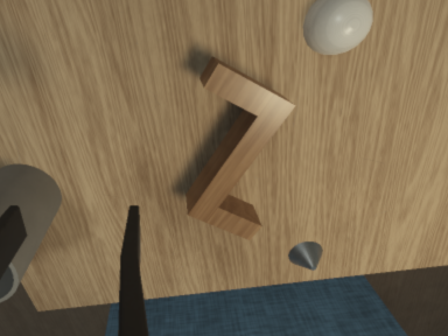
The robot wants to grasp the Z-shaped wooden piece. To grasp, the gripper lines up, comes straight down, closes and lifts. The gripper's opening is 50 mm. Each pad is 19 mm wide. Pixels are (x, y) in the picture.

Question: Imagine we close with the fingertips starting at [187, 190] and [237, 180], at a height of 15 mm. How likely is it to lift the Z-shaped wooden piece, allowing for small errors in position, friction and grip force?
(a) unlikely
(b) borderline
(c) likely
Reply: c
